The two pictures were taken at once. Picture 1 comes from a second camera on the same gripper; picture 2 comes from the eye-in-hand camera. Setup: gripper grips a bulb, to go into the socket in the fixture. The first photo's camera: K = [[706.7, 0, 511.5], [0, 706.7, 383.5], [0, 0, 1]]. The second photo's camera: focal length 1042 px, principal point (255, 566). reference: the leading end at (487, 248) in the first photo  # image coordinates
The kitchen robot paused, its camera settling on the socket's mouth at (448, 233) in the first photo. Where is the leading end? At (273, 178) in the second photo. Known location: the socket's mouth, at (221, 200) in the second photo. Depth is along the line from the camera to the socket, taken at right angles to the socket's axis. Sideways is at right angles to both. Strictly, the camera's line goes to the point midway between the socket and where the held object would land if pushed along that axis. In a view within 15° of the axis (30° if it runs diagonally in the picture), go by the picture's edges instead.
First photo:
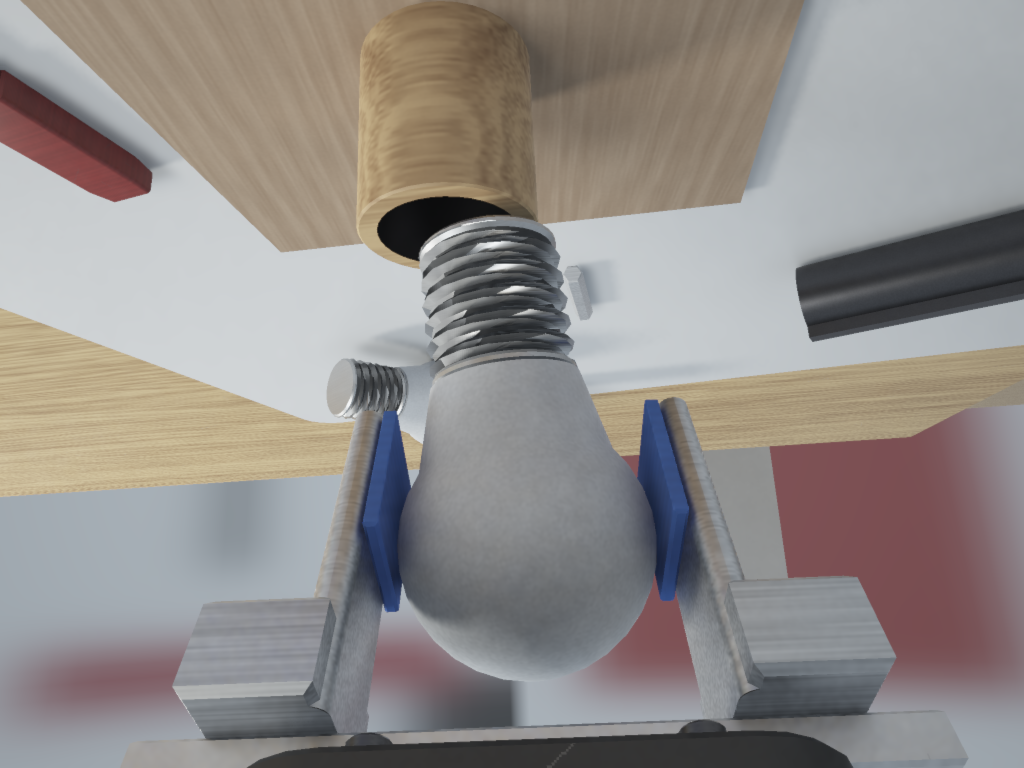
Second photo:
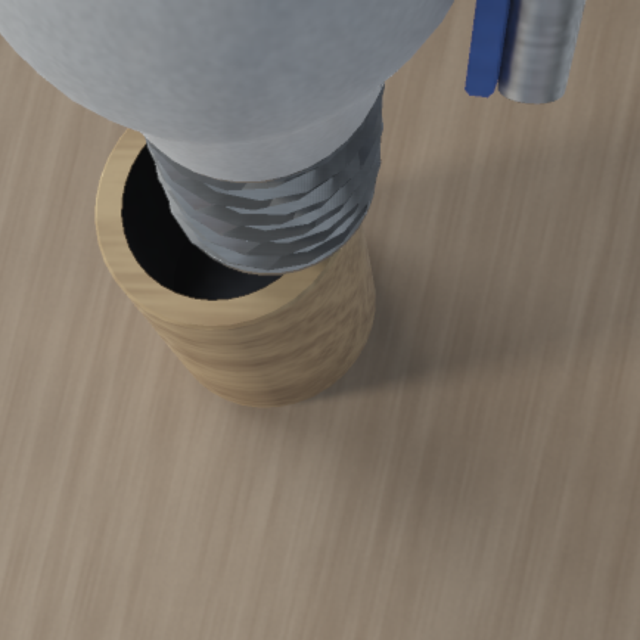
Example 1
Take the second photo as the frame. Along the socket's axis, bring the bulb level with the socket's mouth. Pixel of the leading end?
(279, 194)
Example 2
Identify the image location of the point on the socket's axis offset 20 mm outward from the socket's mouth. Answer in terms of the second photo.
(181, 114)
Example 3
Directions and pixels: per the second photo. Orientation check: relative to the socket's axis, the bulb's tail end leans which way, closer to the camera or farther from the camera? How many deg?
closer, 3.0°
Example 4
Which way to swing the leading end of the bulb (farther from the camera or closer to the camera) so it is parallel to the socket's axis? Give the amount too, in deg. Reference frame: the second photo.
closer, 3.0°
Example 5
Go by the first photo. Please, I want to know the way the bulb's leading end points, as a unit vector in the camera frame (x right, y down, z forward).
[-0.13, -0.95, 0.27]
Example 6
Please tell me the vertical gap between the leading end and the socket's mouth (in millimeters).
4 mm
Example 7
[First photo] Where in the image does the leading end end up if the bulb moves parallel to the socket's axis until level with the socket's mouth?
(486, 227)
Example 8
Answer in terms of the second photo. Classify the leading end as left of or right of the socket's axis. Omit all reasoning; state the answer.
right
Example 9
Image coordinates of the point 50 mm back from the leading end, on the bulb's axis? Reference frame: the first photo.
(524, 523)
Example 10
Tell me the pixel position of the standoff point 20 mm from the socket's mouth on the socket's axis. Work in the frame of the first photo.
(450, 334)
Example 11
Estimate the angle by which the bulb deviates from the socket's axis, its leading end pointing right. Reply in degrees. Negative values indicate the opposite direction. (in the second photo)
-4.3
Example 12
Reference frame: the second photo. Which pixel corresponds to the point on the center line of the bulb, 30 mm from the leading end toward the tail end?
(247, 27)
